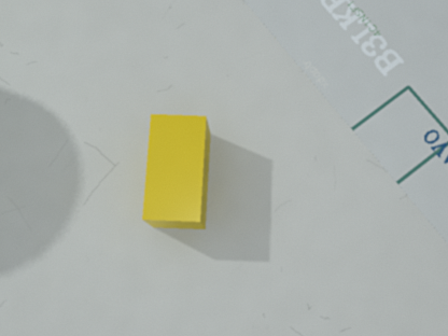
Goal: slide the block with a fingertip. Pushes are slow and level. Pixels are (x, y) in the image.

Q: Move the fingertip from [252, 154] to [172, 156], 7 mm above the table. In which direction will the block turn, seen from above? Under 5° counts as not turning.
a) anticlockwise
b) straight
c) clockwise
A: a
